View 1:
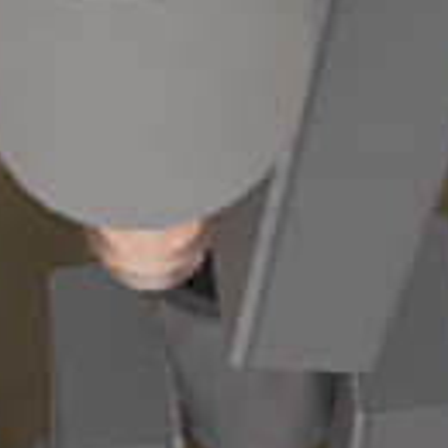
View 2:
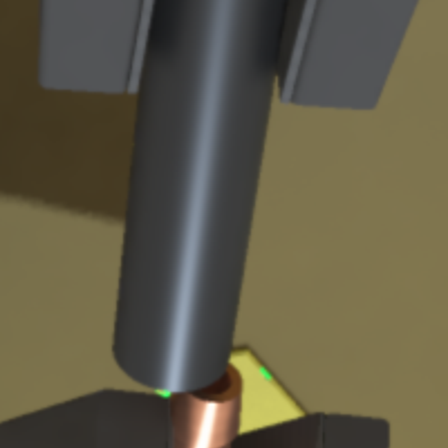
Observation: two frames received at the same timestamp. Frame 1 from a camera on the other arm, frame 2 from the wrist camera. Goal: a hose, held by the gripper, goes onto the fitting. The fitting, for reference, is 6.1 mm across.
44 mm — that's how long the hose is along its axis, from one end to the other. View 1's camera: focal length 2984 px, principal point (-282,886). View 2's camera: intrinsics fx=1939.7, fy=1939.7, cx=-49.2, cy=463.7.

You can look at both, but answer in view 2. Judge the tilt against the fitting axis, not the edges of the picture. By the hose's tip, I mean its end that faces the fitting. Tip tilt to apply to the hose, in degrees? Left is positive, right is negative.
+4°
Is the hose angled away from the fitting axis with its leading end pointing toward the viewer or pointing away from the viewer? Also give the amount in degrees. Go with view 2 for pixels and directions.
4° toward
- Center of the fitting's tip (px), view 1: (153,238)
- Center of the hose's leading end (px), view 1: (229,229)
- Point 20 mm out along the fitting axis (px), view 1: (161,361)
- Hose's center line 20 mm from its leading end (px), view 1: (245,317)
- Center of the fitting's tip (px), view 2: (211,379)
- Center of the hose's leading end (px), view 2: (170,353)
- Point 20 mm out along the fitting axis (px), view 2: (262,185)
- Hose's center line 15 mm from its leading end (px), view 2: (191,195)
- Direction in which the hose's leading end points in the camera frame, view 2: [-0.01, 0.69, 0.73]
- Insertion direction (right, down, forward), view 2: [-0.07, 0.62, 0.78]
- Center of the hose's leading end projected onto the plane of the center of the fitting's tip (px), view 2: (166,371)
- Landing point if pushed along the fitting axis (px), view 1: (229,215)
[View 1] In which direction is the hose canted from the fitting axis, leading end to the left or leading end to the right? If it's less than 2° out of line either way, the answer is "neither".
Left
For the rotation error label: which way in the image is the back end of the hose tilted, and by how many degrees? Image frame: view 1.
Right, 3°
